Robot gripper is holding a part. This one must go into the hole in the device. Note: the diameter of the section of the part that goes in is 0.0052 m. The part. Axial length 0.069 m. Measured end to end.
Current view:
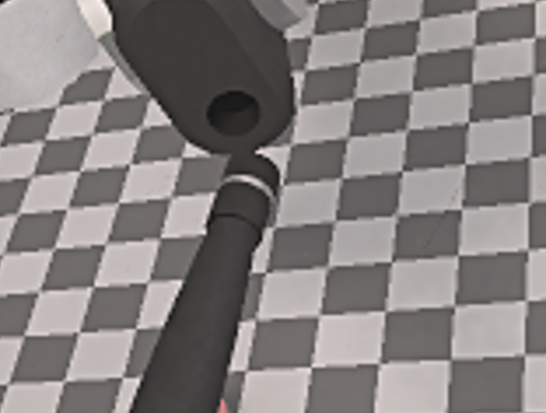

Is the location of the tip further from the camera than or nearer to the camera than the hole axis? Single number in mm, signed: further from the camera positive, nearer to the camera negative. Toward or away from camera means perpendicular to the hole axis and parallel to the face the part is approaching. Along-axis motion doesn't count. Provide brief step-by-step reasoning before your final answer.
Tip at (253, 170), hole at (233, 114)
Gap along the axis ≈ 14.2 mm
Pushed straight in, it lands at (244, 93)
Its miss has a component of 18.7 px nearer to the camera
Scale that way ≈ 8.44 px/mm
Offset = 18.7 / 8.44 = 2.2 mm
Answer: -2.2
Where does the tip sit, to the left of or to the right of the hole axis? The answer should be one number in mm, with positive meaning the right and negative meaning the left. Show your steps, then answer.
Tip at (253, 170), hole at (233, 114)
Gap along the axis ≈ 14.2 mm
Pushed straight in, it lands at (244, 93)
Its miss has a component of 13.0 px to the right
Scale that way ≈ 9.92 px/mm
Offset = 13.0 / 9.92 = 1.3 mm
Answer: +1.3
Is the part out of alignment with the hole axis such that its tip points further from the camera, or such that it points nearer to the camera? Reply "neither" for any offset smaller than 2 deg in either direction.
nearer
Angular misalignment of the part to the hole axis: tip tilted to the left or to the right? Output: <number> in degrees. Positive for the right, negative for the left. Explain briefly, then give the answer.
Tip at (253, 170)
20 mm back along its center line: (198, 338)
If it were straight, that would be at (269, 303)
The difference has a component of 75.8 px to the left
At about 12.05 px/mm, that's 75.8 / 12.05 = 6.3 mm
Its back end leans asin(6.3 / 20) = 18° that way, so its tip points to the right
Answer: +18
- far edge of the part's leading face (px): (257, 189)
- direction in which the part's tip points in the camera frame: [0.33, -0.70, 0.63]
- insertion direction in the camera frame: [0.06, -0.53, 0.85]
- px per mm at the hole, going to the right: 9.9
